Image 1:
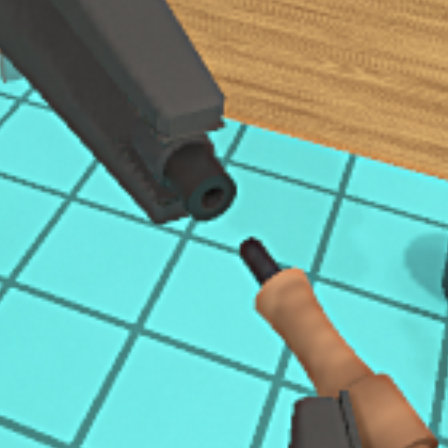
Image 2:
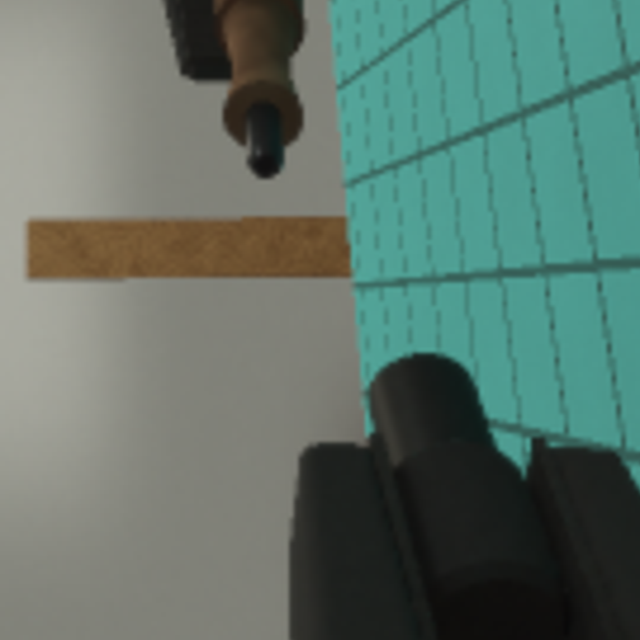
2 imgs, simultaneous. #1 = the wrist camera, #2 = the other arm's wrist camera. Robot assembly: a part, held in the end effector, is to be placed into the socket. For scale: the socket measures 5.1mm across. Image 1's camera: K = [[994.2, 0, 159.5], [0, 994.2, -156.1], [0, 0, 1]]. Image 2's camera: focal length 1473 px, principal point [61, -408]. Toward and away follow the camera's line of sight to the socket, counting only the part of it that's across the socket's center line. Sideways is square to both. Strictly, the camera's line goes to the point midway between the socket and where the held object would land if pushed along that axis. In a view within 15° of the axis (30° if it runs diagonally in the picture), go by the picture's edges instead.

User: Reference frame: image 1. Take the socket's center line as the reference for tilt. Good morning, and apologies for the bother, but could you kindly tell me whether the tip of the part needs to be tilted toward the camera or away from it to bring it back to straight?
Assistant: Away

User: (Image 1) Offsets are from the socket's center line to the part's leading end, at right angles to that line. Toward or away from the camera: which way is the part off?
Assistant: Toward the camera
